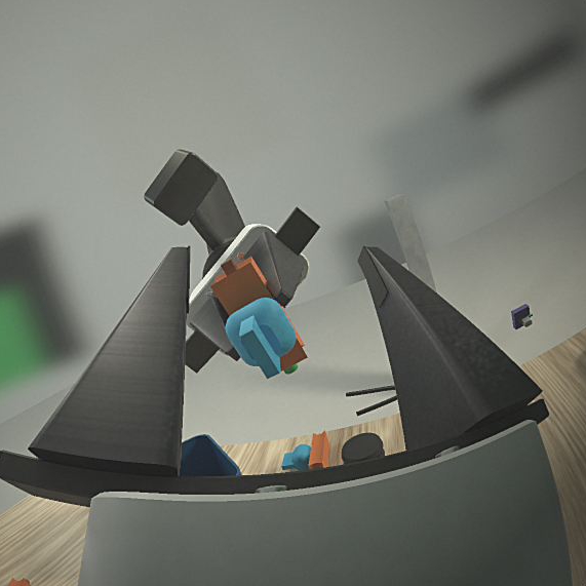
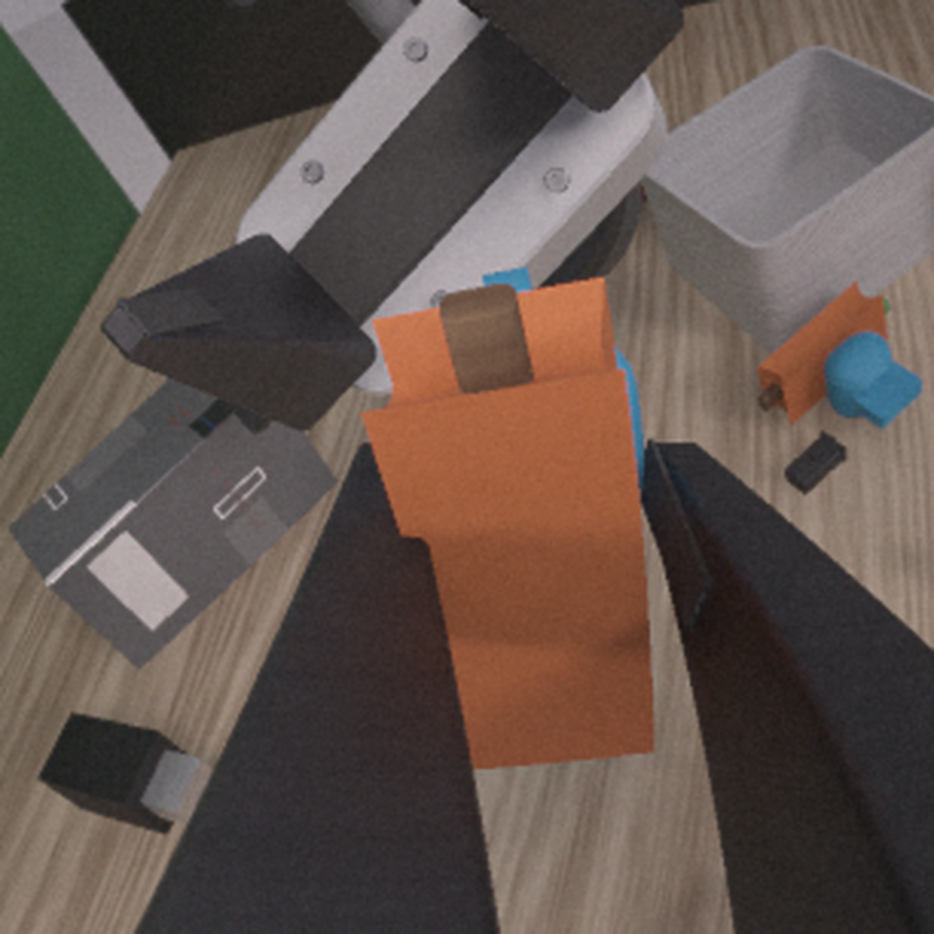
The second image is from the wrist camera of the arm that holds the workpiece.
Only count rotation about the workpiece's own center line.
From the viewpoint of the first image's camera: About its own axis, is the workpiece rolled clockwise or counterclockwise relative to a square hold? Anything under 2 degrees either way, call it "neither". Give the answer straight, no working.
Clockwise
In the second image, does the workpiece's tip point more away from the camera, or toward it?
Away
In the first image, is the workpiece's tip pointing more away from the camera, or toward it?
Toward
